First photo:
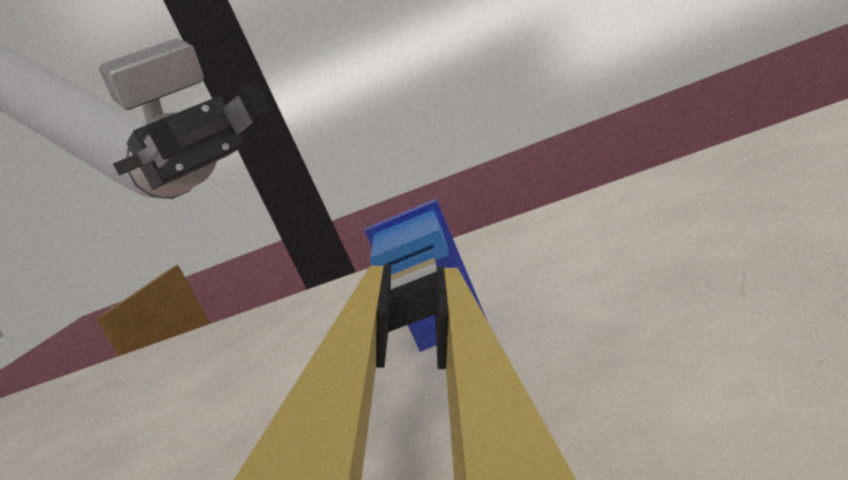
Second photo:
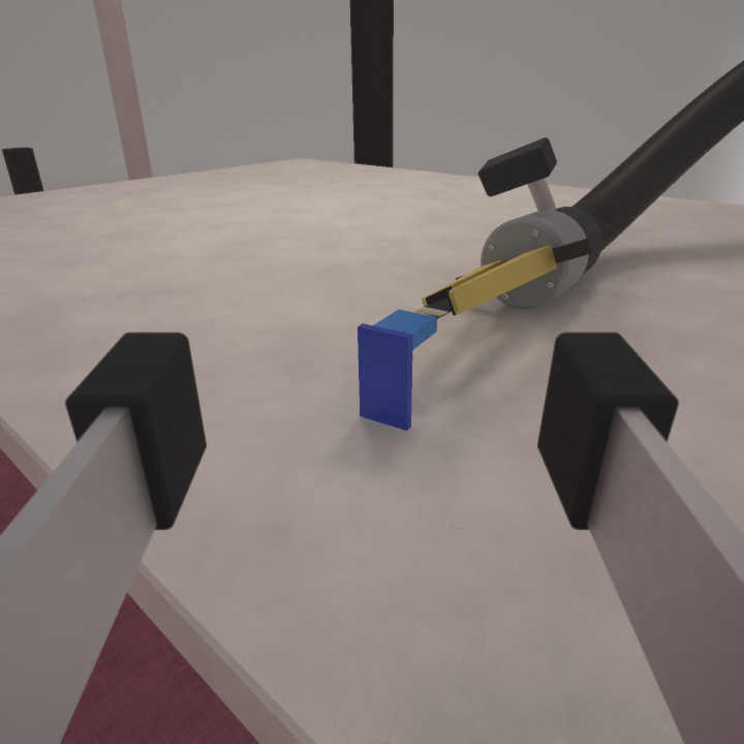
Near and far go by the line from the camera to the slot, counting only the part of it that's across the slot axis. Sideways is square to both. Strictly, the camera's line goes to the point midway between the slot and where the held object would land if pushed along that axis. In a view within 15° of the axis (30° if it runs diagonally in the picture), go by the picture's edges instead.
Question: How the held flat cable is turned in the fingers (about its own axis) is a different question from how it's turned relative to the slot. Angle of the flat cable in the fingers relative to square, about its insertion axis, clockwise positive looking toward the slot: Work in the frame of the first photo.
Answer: -24.3°
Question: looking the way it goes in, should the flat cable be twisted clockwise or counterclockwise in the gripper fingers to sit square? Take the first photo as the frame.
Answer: clockwise
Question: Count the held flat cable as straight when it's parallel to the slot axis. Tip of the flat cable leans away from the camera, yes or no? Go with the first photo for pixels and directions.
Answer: No
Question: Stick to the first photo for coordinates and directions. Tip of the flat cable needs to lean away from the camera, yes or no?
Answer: Yes
